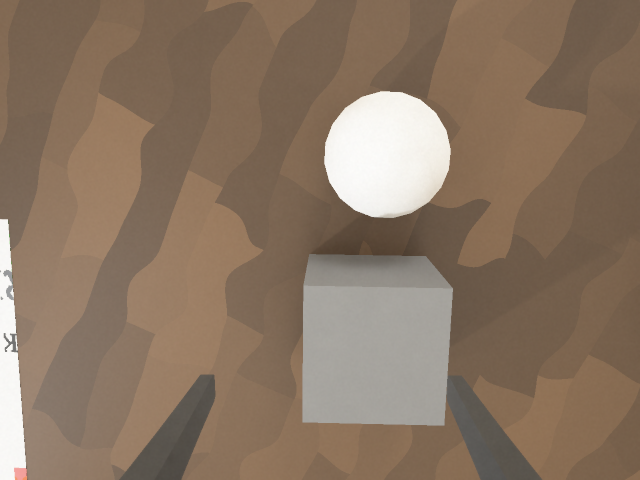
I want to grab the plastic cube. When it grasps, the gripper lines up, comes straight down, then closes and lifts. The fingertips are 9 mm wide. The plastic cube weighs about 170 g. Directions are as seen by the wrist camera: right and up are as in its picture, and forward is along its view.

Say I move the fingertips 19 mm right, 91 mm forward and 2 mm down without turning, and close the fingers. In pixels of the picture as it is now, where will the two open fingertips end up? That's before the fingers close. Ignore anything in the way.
(292, 335) and (439, 335)

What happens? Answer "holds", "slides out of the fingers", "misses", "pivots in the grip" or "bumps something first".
holds

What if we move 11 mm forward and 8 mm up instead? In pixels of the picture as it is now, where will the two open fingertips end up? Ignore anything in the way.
(222, 351) and (438, 352)
